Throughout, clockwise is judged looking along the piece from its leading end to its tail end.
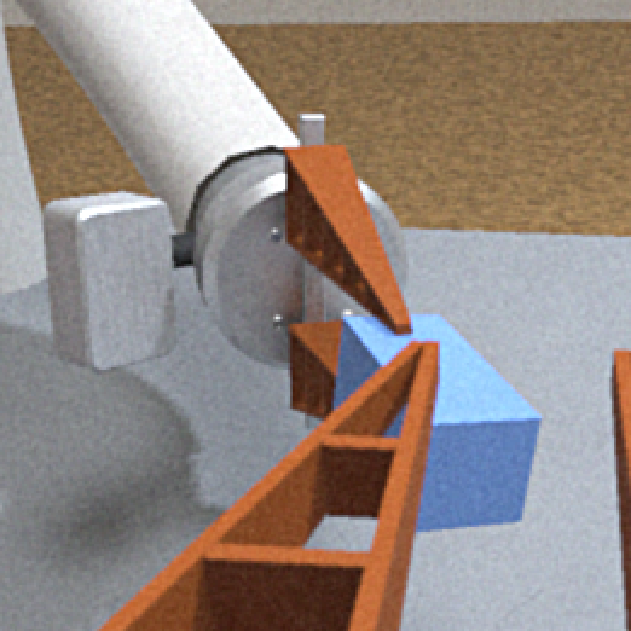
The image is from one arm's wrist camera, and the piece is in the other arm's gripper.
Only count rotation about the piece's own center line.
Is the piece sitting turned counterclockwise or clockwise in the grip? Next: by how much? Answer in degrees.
5° clockwise
